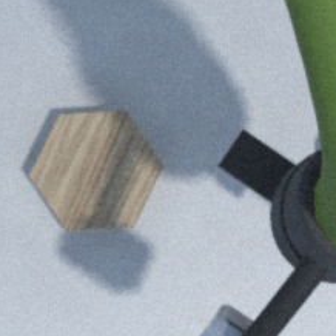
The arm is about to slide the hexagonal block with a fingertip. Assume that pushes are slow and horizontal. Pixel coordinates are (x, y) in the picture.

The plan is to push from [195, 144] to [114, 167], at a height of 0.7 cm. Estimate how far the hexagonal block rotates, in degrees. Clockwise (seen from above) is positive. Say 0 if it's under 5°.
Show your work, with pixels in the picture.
In the picture, it goes mostly left.
The center of mass is at [96, 171].
The push's line passes through the center of mass.
Pushing left, through the center of mass, slides it with almost no turn.
Answer: 0
